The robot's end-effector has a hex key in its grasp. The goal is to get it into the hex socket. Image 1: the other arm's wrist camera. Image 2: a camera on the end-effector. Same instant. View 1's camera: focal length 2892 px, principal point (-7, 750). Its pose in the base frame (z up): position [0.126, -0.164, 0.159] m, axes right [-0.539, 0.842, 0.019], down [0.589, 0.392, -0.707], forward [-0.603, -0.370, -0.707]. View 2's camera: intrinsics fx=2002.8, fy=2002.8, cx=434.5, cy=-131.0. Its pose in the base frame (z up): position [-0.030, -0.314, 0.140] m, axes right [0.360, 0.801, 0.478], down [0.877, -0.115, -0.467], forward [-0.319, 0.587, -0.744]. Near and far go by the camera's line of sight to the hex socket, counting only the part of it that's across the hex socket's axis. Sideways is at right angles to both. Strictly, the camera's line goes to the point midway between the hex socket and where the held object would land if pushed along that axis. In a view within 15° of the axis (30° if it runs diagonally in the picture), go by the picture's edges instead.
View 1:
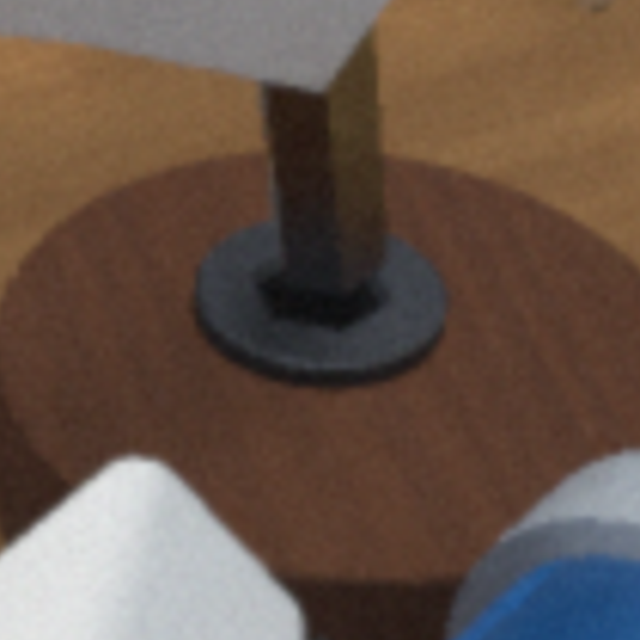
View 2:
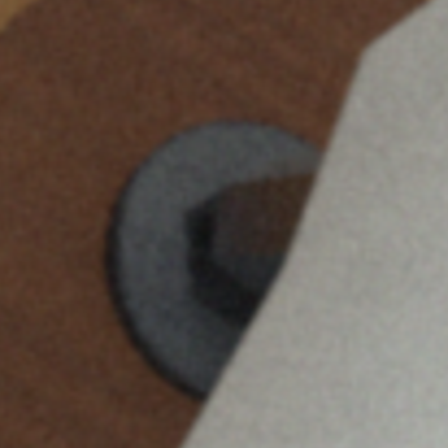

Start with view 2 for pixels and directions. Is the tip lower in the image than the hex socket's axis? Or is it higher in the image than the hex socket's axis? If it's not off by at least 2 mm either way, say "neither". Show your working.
Tip at (266, 230), hex socket at (257, 257)
Gap along the axis ≈ 2.4 mm
Pushed straight in, it lands at (252, 241)
Its miss has a component of 15.4 px toward the top of the picture
Scale that way ≈ 14.29 px/mm
Offset = 15.4 / 14.29 = 1.1 mm
=> neither
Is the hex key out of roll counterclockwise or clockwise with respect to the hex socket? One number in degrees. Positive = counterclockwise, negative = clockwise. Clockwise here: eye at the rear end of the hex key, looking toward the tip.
-5
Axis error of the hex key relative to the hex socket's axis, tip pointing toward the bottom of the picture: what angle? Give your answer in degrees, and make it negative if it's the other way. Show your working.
Tip at (266, 230)
10 mm back along its center line: (339, 222)
If it were straight, that would be at (329, 179)
The difference has a component of 40.1 px toward the bottom of the picture
At about 15.32 px/mm, that's 40.1 / 15.32 = 2.6 mm
Its rear end leans asin(2.6 / 10) = 15° that way, so its tip points toward the top of the picture
=> -15
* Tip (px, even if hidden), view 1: (331, 256)
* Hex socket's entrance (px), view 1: (321, 287)
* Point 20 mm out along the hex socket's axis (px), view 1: (346, 74)
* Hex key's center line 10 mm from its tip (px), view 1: (324, 172)
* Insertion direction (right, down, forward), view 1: [-0.02, 0.71, 0.71]
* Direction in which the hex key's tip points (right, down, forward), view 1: [0.15, 0.52, 0.84]
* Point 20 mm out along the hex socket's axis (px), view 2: (388, 154)
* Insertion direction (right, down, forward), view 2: [-0.48, 0.47, 0.74]
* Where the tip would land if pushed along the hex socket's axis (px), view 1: (328, 280)
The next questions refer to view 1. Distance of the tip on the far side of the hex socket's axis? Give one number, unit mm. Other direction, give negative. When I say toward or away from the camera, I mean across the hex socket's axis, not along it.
+1.0
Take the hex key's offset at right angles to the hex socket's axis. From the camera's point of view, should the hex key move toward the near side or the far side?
Toward the near side.
